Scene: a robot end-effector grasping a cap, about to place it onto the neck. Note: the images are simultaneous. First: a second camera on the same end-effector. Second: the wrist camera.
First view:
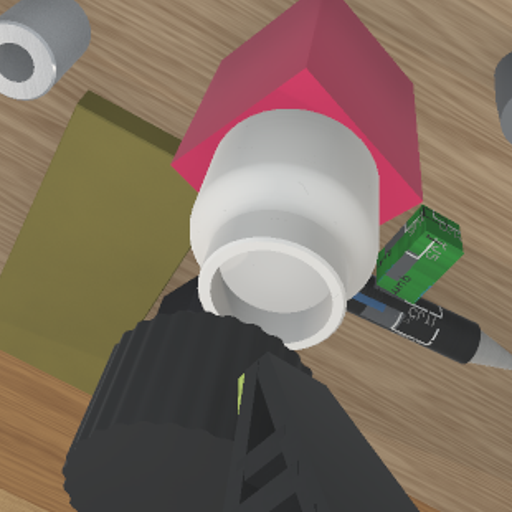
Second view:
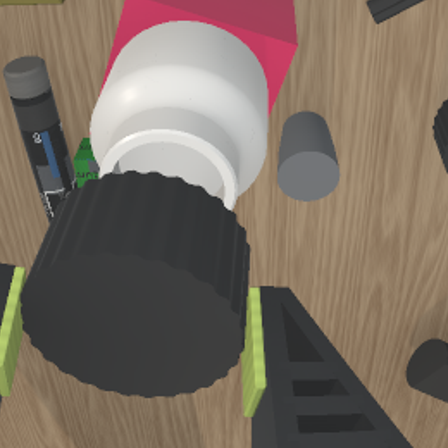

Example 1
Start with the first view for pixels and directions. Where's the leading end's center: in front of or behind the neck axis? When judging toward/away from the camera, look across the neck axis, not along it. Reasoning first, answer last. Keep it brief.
The first view: leading end at [212, 391], neck at [270, 298]
The second view: leading end at [148, 250], neck at [167, 188]
Let g be the gap along the axis, d the offset away from the first view's camera, and s the offset to the right in the first view
s ≈ -6.3 mm
In the first view it looks 16.2 mm out along the axis: 0.7 g + 0.72 d + 0.02 s = 16.2
In the second view it looks -0.8 mm across the axis (right is positive): -0.84 d + 0.55 s = -0.8
Solving: g = 26.6 mm, d = -3.2 mm
=> in front

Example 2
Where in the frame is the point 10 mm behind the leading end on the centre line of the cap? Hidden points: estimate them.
[198, 446]

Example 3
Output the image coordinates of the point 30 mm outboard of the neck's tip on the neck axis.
[243, 431]

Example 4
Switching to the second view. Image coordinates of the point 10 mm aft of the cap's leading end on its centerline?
[139, 290]

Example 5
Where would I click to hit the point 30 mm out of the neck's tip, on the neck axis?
[144, 291]

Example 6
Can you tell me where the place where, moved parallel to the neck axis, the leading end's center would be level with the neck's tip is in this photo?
[168, 162]

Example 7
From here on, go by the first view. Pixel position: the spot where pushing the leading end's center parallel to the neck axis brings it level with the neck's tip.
[241, 279]
